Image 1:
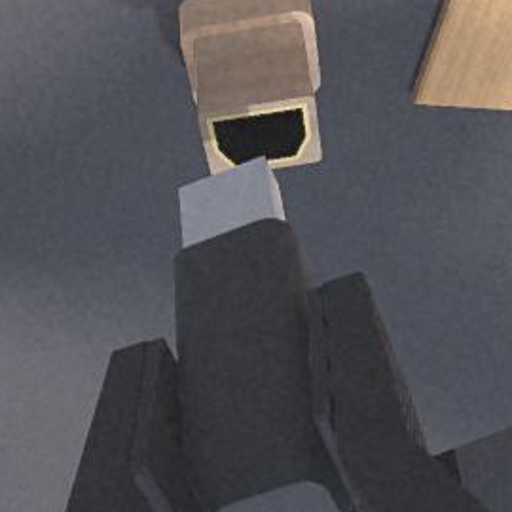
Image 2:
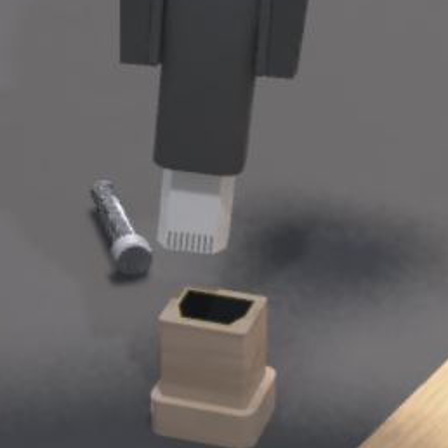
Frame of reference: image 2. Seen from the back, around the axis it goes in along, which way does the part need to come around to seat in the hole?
Clockwise

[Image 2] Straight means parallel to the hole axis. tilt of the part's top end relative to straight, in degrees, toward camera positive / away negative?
-9°

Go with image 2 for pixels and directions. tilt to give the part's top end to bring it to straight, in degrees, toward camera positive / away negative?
+9°

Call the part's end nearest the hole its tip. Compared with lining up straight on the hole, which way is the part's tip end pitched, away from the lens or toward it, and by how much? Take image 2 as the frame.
Toward the lens, 9°

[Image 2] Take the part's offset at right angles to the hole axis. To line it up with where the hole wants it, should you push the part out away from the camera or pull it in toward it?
Pull in

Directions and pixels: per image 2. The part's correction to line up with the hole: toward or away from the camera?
Toward

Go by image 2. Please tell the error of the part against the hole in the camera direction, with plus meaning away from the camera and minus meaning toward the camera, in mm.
+3.6 mm

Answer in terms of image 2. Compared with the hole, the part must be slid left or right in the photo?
Right

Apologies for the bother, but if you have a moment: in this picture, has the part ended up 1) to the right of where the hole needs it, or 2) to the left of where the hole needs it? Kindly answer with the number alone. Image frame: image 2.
2

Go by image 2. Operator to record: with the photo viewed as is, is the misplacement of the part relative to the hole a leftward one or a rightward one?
Leftward

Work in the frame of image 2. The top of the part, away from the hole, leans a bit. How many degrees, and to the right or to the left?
6° to the right

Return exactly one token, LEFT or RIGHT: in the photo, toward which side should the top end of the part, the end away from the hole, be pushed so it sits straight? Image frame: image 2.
LEFT
